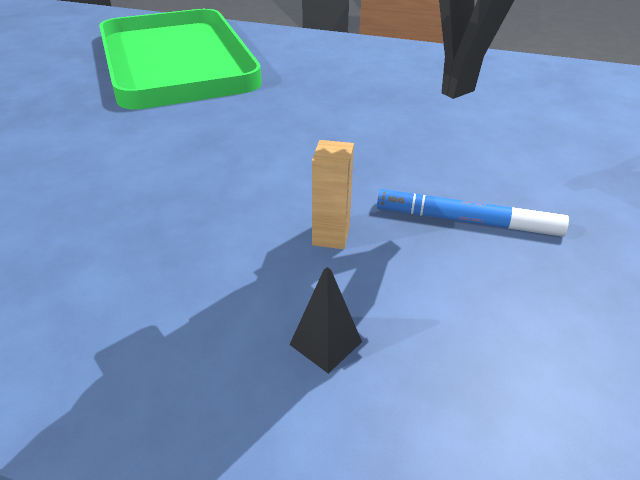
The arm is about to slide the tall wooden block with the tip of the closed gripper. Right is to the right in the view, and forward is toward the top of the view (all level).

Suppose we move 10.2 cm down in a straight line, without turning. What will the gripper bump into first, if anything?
The marker
